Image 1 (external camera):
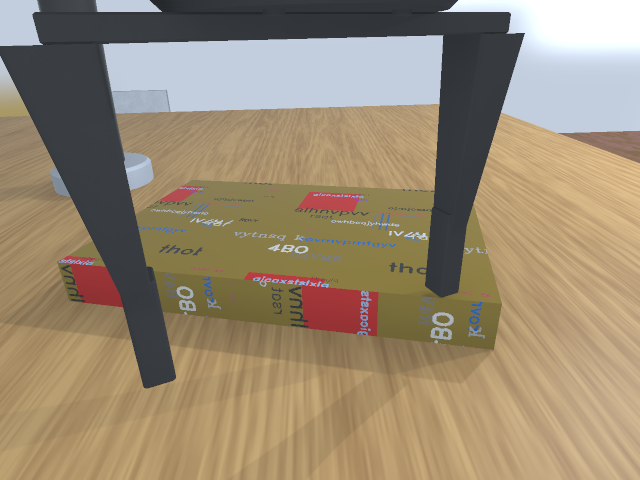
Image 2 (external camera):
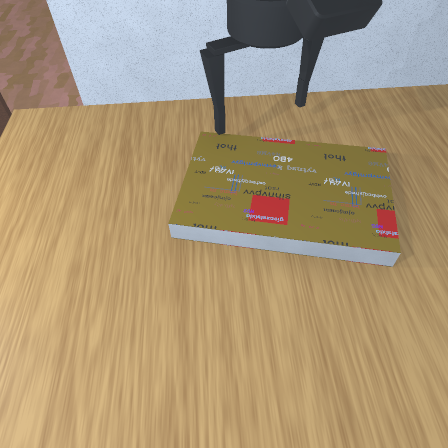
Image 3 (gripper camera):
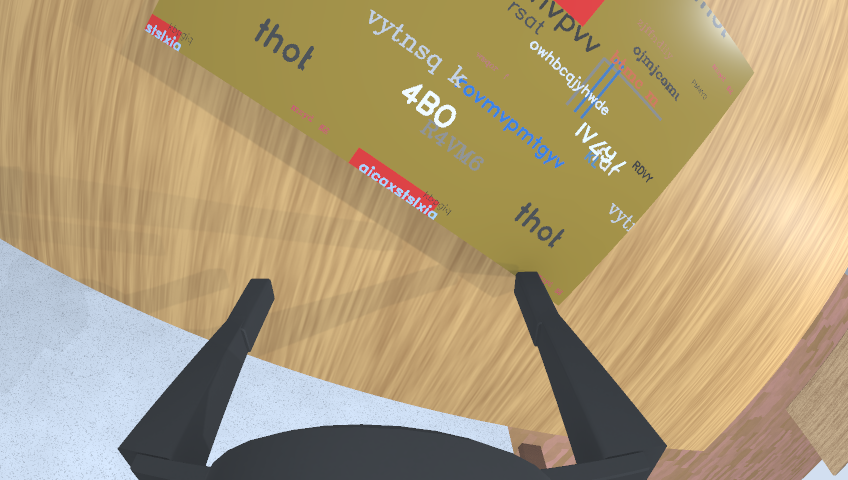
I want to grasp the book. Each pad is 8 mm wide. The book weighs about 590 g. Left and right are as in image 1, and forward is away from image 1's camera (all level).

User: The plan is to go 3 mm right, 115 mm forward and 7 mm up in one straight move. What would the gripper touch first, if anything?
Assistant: Nothing
